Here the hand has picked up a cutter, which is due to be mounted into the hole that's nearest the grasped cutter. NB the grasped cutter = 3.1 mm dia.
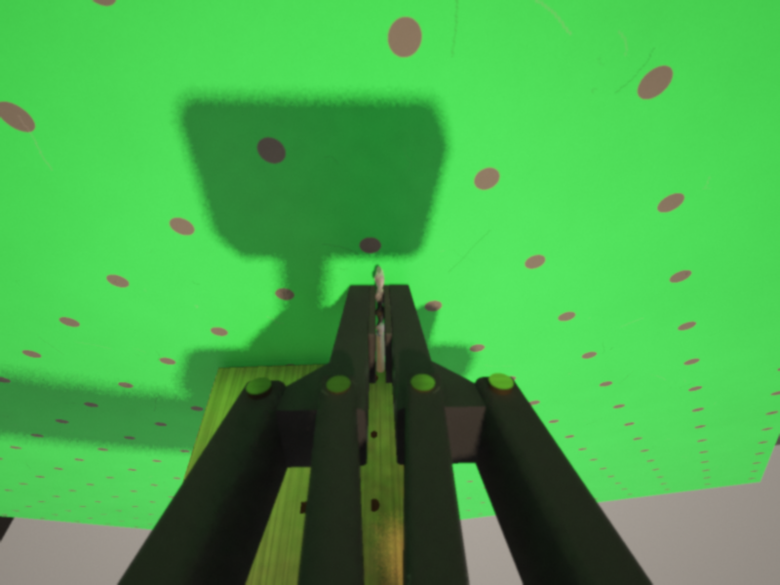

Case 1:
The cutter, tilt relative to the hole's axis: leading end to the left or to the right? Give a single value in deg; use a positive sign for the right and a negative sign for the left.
-2

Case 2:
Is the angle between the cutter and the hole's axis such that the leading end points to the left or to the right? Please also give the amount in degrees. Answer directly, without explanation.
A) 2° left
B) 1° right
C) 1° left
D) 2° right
A

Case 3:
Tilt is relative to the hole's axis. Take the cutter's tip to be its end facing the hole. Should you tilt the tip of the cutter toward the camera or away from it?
away

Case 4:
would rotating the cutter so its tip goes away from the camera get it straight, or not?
yes

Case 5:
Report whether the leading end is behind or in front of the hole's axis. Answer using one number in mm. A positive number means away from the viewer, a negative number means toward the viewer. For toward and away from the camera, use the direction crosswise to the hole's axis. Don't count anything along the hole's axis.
0

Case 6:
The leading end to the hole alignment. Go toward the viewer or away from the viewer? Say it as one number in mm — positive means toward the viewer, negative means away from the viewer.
0

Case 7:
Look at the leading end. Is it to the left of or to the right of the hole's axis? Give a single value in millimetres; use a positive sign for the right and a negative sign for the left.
3

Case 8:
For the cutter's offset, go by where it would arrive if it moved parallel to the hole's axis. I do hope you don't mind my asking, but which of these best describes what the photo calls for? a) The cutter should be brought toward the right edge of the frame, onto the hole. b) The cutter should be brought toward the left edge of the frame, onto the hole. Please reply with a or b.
b
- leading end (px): (380, 369)
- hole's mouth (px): (373, 378)
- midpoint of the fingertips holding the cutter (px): (379, 306)
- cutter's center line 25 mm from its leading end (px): (379, 330)
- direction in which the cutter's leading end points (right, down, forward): [0.00, 0.70, 0.71]
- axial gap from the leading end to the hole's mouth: 6 mm
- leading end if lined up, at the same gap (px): (373, 370)
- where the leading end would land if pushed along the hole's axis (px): (381, 376)
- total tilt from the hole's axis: 4°
